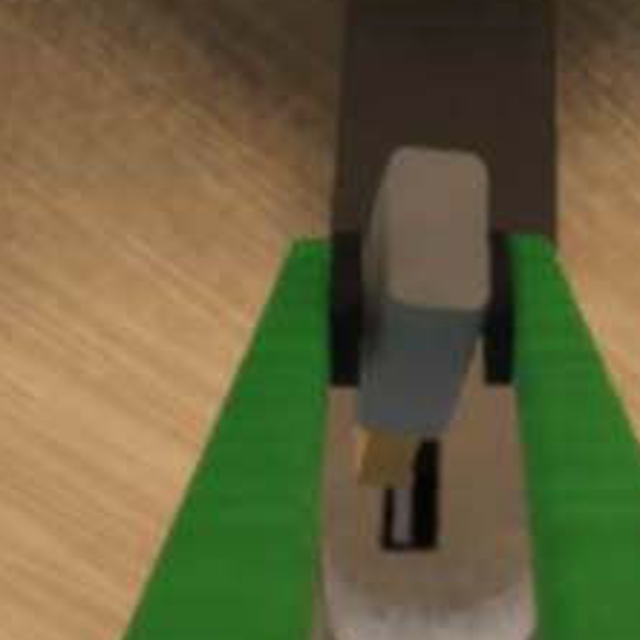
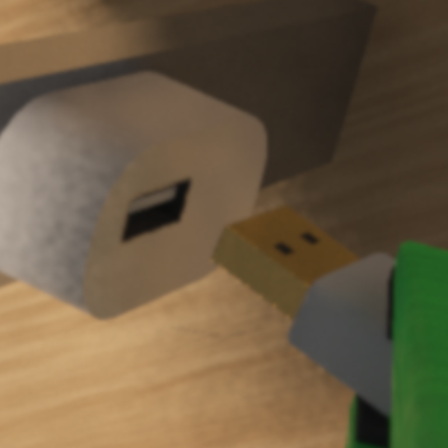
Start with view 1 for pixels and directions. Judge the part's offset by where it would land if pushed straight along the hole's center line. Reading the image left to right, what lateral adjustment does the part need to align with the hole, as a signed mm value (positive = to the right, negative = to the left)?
+2.8 mm
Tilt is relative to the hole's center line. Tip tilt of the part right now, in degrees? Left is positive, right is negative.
+9°
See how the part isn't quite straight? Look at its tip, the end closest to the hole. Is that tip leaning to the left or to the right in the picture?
Left
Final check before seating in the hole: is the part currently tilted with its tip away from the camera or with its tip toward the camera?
It is tilted with its tip 4° away from the camera.
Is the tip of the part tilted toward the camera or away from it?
away
